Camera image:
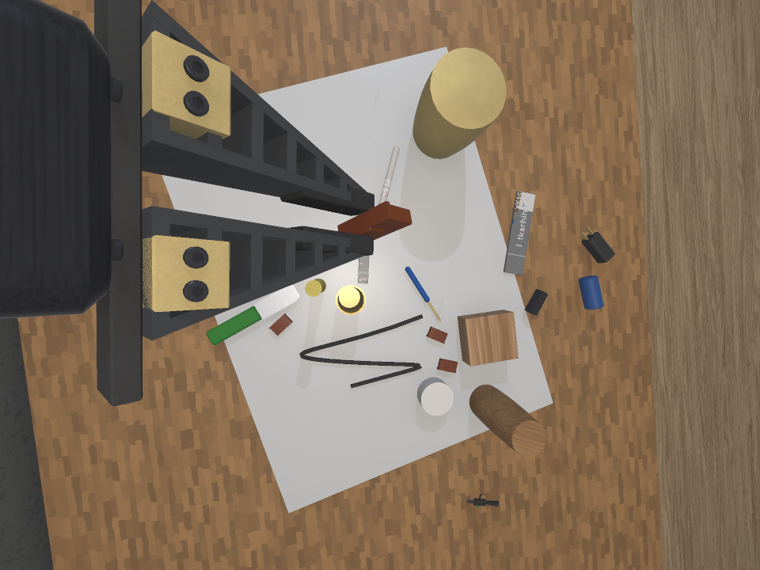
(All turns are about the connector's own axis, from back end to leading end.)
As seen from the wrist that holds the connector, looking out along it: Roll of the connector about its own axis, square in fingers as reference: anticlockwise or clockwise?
anticlockwise
